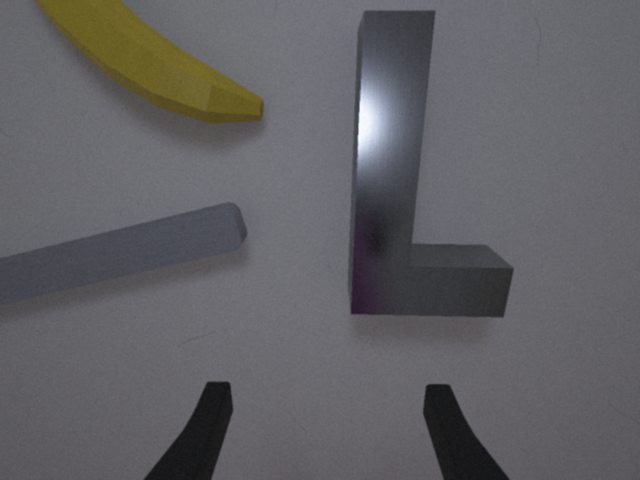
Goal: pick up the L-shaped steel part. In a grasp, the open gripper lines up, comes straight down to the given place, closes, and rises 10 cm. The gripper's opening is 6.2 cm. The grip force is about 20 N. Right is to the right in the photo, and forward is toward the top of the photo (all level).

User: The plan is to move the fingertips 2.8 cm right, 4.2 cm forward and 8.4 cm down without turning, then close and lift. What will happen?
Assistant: It's held firmly, and lifts cleanly.

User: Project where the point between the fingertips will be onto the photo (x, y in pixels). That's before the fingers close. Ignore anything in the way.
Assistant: (384, 207)
